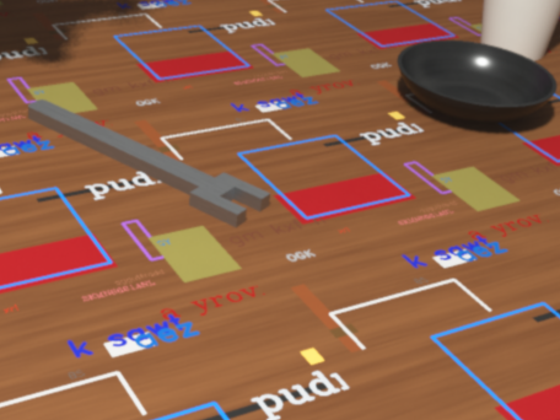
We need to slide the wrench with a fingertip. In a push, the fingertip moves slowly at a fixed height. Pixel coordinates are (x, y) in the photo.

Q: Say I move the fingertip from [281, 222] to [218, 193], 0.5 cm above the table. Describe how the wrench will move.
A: It slides along with almost no turn.
